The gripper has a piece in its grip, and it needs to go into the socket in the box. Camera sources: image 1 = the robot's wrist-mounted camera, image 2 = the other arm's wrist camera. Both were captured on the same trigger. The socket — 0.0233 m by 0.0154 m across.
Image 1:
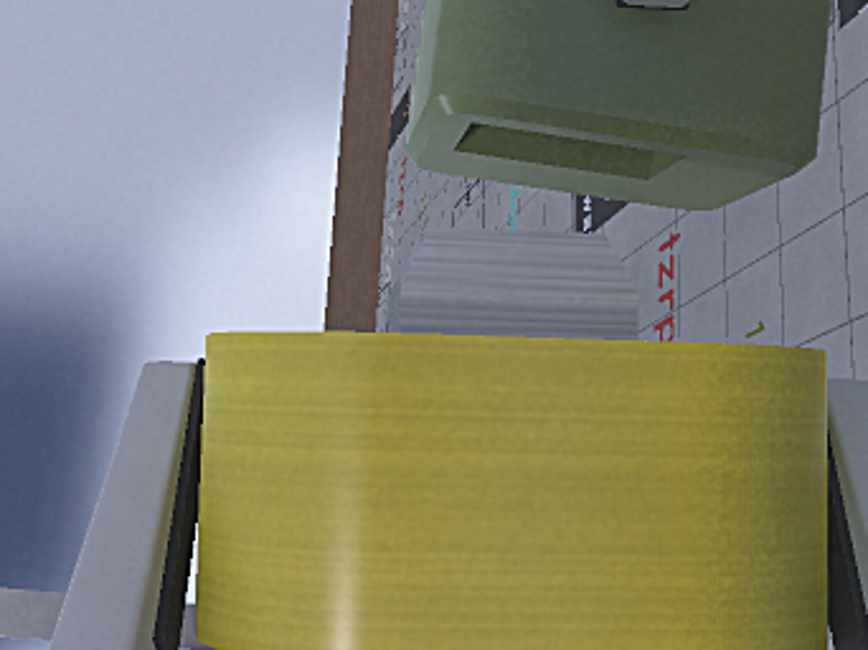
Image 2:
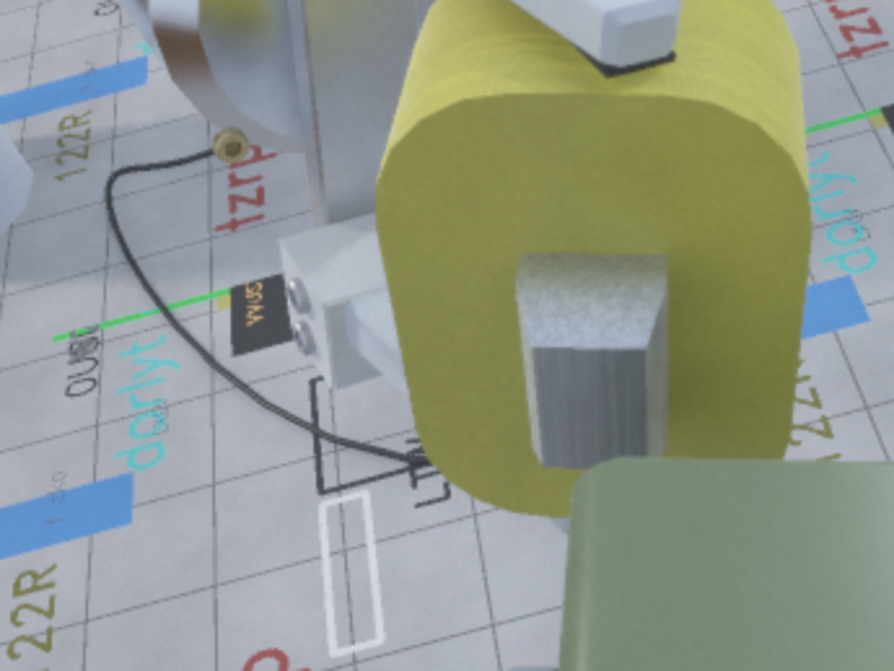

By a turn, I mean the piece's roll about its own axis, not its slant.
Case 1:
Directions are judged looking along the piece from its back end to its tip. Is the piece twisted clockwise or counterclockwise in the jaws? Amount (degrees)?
clockwise, 6.0 deg
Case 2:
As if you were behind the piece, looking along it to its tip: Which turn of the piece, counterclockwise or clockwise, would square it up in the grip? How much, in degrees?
counterclockwise, 6.0 deg
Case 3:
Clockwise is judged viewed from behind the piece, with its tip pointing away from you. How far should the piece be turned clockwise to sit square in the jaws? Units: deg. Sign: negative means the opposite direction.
-6.0
